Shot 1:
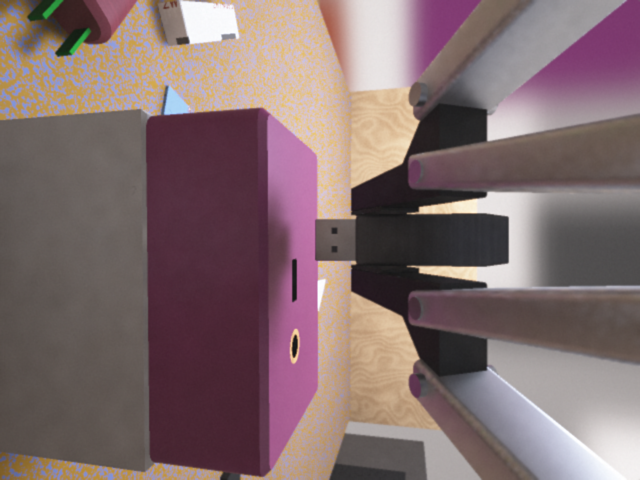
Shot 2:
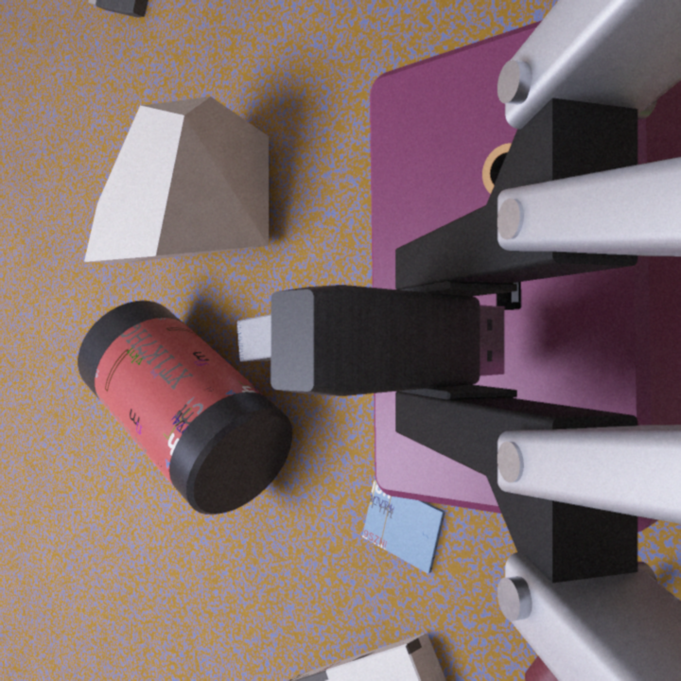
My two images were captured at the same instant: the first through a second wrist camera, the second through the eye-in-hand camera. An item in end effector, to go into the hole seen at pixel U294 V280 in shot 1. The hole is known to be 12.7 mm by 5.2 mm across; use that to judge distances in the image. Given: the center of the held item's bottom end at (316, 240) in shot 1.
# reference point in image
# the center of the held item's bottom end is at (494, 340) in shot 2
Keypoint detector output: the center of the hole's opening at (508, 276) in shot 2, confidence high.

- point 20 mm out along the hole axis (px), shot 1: (361, 281)
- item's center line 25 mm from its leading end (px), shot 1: (403, 240)
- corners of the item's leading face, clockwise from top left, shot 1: (315, 219), (318, 219), (318, 260), (315, 260)
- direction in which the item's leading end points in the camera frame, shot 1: [-0.98, 0.00, 0.21]
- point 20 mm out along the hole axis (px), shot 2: (451, 267)
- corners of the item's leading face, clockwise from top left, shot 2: (482, 307), (505, 306), (505, 374), (482, 373)
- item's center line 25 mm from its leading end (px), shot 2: (414, 340)
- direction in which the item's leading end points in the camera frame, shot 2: [0.65, 0.00, 0.76]
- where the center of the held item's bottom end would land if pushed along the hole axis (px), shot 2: (512, 340)
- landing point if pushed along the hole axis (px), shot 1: (293, 240)

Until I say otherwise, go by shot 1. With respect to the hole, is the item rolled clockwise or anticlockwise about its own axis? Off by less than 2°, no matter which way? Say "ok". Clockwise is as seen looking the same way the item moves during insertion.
ok

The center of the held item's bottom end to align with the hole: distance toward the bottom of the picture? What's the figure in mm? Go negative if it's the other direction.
12.0

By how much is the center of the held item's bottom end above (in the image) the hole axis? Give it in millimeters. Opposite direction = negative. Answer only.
12.0

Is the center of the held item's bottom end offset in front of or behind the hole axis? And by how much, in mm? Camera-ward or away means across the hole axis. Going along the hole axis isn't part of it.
1.5 mm in front

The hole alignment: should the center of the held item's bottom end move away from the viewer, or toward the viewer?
away
